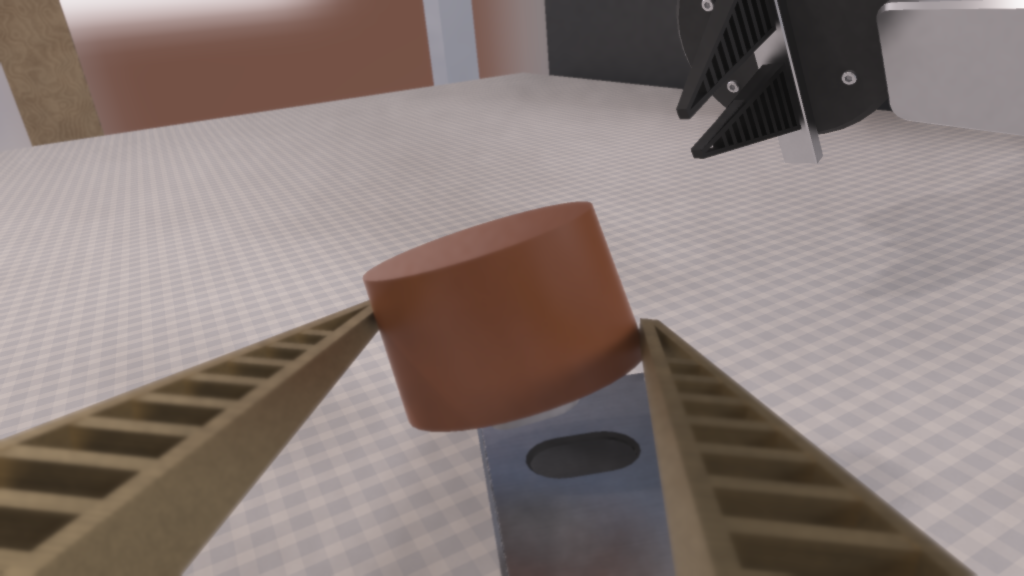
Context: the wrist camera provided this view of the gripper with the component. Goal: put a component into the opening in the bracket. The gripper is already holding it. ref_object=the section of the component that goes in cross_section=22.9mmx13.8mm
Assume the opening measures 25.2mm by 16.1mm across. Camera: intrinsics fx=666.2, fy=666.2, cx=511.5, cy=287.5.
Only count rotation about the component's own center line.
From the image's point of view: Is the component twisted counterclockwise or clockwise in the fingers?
Counterclockwise
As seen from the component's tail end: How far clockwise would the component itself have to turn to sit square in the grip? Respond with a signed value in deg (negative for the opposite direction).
8
